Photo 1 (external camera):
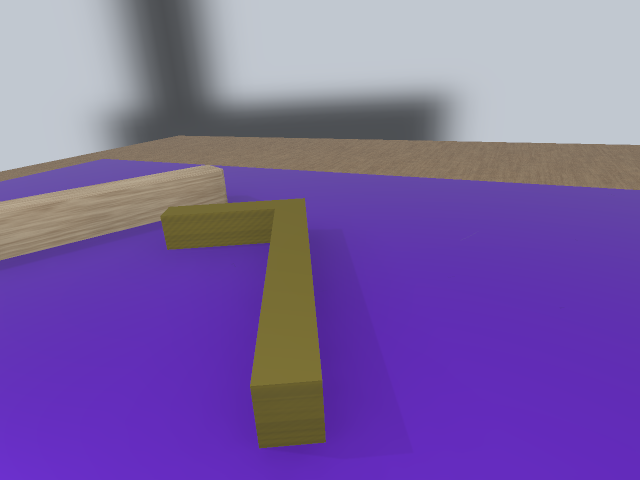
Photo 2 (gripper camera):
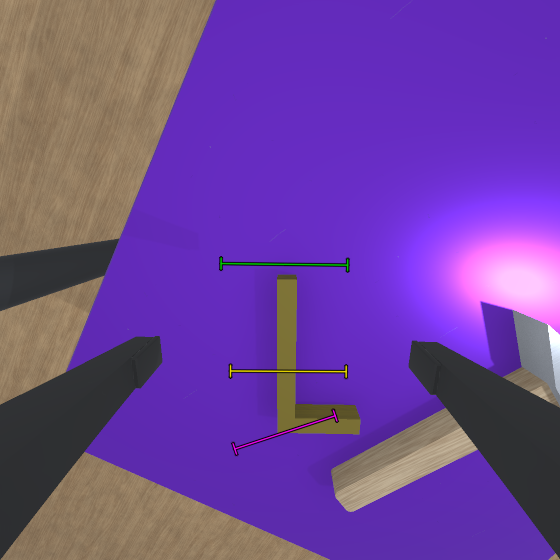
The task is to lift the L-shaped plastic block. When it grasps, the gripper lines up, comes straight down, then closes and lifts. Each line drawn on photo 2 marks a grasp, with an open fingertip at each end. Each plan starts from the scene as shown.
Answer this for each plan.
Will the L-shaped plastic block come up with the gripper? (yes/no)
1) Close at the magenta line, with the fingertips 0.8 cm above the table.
no
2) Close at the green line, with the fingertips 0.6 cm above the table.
no
